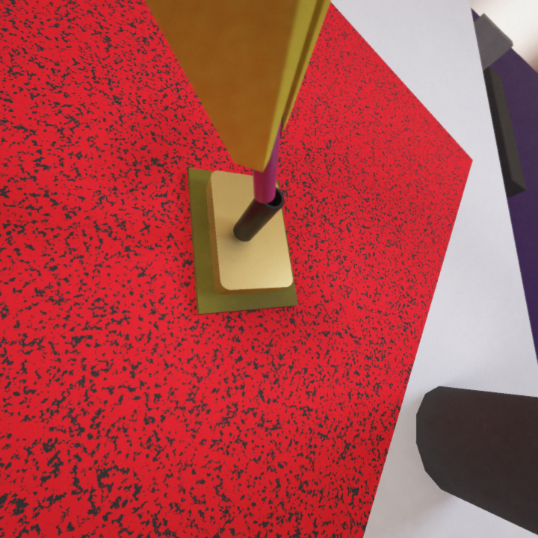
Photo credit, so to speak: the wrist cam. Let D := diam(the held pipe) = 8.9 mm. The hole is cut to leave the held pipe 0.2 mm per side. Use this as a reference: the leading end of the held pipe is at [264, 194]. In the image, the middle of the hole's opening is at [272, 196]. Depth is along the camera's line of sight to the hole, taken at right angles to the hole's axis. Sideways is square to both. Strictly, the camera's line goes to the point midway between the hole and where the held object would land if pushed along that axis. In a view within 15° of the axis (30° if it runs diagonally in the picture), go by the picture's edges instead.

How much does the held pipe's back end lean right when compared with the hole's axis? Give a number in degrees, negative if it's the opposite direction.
-20.5

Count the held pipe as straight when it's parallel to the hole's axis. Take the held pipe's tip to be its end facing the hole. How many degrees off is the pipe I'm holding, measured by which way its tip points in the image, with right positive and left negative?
20.5°

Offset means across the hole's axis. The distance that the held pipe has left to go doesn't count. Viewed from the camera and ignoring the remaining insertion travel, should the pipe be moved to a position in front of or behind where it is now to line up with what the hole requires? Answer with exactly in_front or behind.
behind

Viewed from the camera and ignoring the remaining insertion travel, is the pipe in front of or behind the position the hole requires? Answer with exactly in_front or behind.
in_front

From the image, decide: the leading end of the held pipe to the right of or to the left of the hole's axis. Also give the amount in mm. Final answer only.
3.4 mm left

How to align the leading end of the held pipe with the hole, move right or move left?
right

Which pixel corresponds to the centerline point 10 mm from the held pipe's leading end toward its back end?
[264, 177]

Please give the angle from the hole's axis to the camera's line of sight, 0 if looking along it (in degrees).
40.8

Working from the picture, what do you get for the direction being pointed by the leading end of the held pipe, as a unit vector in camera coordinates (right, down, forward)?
[-0.02, 0.34, 0.94]

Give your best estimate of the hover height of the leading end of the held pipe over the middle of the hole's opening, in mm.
3.7

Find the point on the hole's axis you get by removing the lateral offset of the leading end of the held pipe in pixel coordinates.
[276, 192]

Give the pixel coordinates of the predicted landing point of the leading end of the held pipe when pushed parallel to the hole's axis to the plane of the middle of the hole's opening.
[260, 198]

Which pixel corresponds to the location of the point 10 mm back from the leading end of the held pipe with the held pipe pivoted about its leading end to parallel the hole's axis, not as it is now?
[274, 180]
